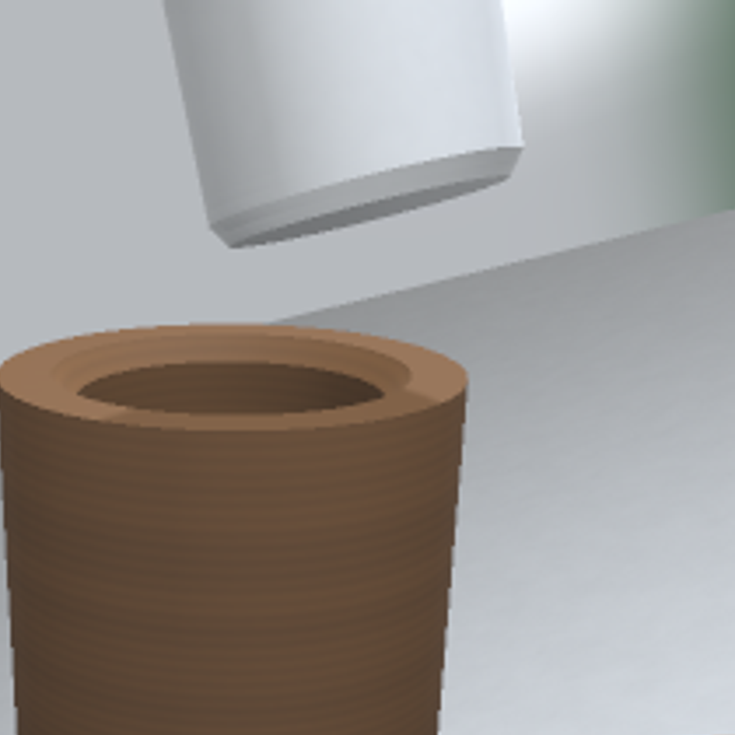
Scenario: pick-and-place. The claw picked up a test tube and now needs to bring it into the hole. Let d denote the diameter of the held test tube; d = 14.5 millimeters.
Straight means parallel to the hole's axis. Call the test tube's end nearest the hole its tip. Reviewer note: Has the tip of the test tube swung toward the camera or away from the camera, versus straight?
The tip has swung 11° toward the camera.
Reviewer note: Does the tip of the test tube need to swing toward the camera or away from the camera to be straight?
The tip needs to swing 11° away from the camera.
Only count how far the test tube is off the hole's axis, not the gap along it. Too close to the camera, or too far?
Too close.
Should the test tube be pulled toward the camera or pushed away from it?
pushed
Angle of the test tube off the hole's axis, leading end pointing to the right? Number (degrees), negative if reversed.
+14
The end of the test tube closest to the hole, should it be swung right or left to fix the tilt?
It should be swung left.
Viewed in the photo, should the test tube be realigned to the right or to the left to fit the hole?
Left
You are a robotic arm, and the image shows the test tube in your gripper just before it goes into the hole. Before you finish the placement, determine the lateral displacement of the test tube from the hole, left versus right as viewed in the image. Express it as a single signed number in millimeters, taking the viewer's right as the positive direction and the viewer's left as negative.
+6 mm
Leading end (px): (367, 213)
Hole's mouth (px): (231, 370)
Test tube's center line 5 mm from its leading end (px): (346, 94)
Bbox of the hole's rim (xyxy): [75, 338, 387, 408]
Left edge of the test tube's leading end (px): (229, 247)
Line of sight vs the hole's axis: 78 degrees
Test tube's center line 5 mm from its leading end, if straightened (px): (374, 90)
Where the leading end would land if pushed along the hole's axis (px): (359, 380)
